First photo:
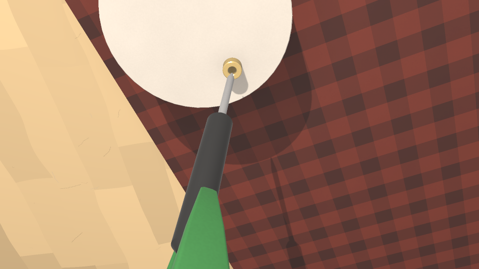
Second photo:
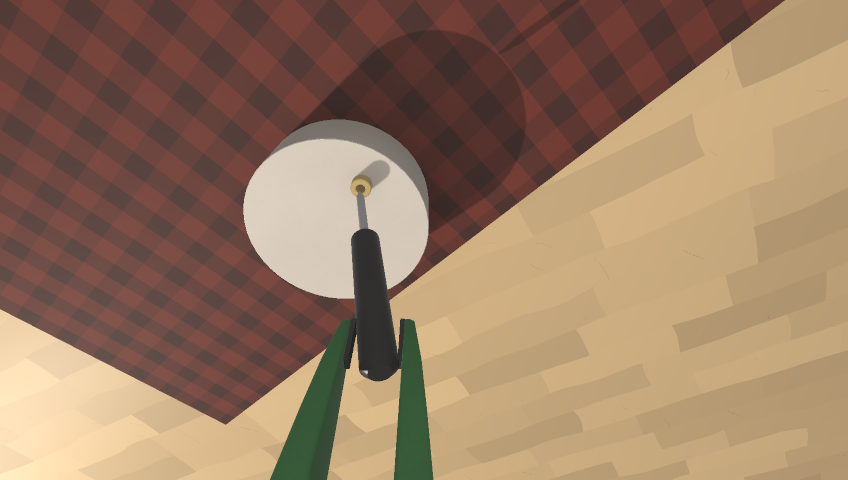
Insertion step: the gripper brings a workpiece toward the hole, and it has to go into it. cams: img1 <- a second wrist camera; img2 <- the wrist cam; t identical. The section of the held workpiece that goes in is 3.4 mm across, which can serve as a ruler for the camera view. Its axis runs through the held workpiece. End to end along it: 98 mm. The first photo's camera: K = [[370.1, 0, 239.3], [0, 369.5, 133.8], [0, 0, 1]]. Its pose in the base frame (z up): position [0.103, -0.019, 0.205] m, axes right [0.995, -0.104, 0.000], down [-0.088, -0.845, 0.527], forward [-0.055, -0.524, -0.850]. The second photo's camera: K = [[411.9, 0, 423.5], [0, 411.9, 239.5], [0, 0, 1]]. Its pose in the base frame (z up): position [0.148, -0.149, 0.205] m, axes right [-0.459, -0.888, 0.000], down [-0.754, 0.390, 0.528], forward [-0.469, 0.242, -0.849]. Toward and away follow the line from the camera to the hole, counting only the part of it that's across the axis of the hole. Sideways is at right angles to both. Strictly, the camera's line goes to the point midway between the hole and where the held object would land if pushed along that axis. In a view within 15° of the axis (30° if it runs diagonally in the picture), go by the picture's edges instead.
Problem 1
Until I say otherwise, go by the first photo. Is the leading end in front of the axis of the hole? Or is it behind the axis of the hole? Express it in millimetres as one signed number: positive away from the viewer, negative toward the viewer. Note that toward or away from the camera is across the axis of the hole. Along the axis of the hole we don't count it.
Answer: 0.0
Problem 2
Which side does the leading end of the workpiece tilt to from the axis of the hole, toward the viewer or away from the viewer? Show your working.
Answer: If it were straight, the workpiece would be seen about 22° from end-on
It's seen about 32° from end-on
Its rear end leans 32 - 22 = 10° away from the viewer, so its leading end points toward the viewer
So: toward
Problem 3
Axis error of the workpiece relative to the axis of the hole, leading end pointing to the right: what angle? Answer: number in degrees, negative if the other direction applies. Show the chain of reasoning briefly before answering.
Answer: Leading end at (232, 73)
50 mm back along its center line: (215, 141)
If it were straight, that would be at (229, 125)
The difference has a component of 13.9 px to the left
At about 2.68 px/mm, that's 13.9 / 2.68 = 5.2 mm
Its rear end leans asin(5.2 / 50) = 6° that way, so its leading end points to the right
So: +6
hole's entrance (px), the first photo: (232, 70)
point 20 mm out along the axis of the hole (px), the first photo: (231, 88)
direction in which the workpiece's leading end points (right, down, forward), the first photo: [0.11, -0.64, 0.76]
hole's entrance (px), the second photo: (360, 189)
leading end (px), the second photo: (359, 191)
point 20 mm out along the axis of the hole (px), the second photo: (354, 209)
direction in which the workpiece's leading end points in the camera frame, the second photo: [-0.18, -0.56, 0.81]
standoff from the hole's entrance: 2.7 mm
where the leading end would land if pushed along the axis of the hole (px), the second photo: (360, 189)
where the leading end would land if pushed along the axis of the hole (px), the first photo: (232, 70)
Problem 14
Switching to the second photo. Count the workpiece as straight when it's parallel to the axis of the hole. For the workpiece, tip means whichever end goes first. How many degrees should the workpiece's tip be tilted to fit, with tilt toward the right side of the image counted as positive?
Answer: 11°
